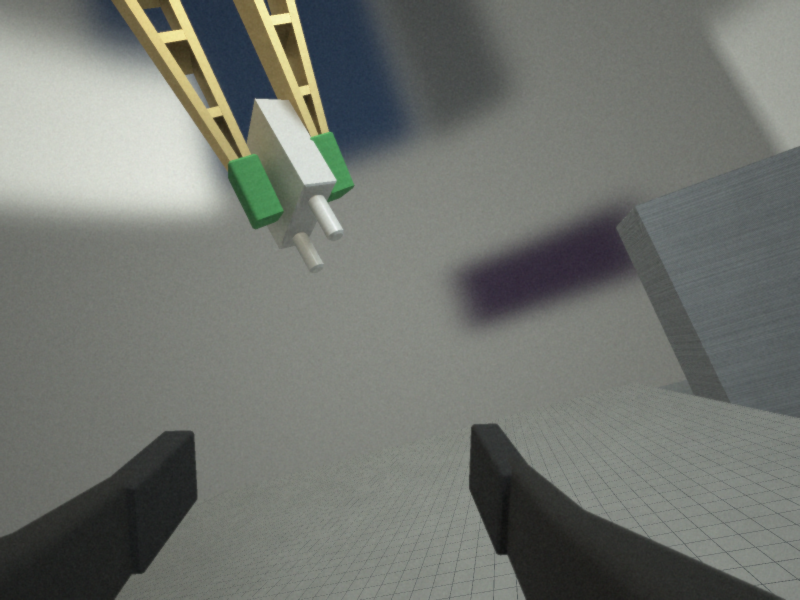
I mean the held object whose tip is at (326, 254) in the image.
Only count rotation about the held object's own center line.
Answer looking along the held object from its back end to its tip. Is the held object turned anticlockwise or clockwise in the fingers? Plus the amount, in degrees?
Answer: Anticlockwise, 17°

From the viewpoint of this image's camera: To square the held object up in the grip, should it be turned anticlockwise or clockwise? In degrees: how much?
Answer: Anticlockwise, 17°
